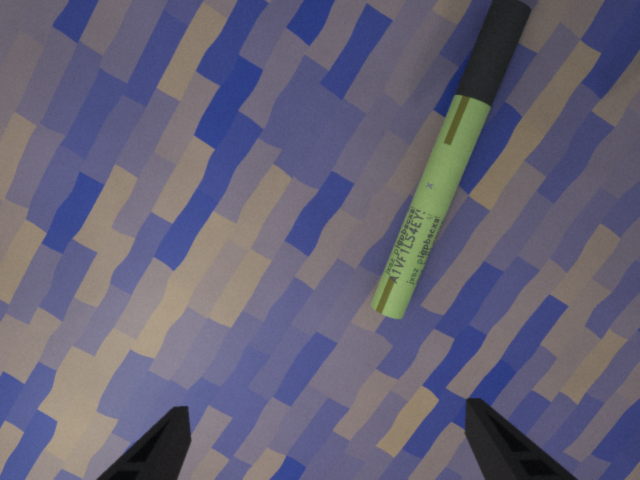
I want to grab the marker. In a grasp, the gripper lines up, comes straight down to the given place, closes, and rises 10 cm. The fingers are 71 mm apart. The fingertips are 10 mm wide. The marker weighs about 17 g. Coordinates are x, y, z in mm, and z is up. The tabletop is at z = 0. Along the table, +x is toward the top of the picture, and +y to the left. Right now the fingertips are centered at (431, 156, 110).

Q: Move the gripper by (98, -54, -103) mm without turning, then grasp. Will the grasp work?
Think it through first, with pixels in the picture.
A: Open fingertips: (368, 73) and (535, 68)
Their height above the table: 6 mm
Way in: clear.
The fingers overlap it by 10 mm from their tips.
Width at the pads: 19 mm
Once gripped, the pads press on it head-on.
Weight: about 17 g
Center of mass: (445, 167), 43 mm horizontally from the middle of where it's gripped
The pads can hold that.
Answer: Yes
